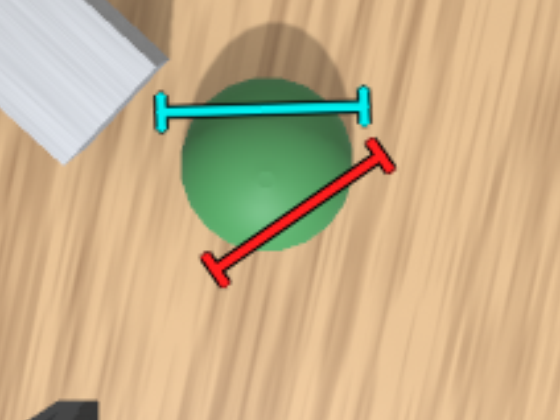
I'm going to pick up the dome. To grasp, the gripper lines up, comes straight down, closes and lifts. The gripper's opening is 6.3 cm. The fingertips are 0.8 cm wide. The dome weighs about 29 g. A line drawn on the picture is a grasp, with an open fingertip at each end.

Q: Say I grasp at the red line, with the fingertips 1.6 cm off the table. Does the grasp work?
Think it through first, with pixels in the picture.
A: Open fingertips: [215, 269] and [380, 155]
Way in: clear.
The fingers overlap it by 0.9 cm from their tips.
They meet a corner or a slope.
That's too steep for friction to hold.
Answer: No
